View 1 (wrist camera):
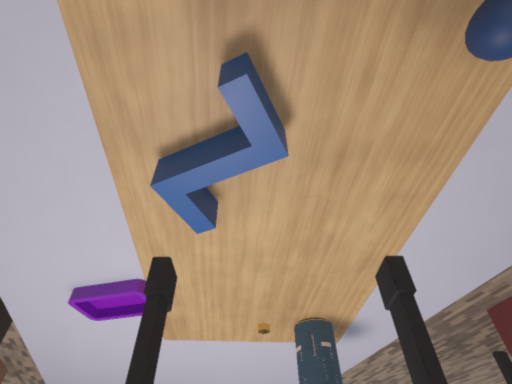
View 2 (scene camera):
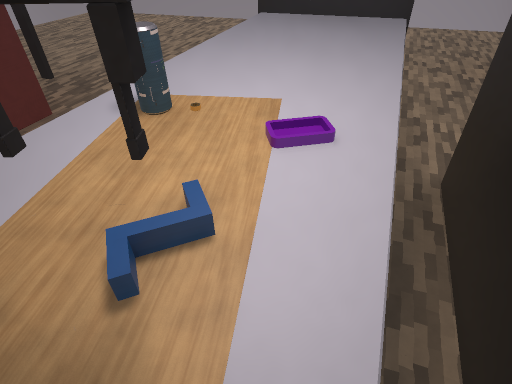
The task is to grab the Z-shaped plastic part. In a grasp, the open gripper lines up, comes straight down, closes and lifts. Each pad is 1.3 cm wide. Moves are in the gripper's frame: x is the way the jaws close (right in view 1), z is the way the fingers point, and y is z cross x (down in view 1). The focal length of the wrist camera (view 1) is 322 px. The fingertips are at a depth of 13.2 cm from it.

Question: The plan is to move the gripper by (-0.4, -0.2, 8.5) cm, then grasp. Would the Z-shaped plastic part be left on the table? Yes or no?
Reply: Yes
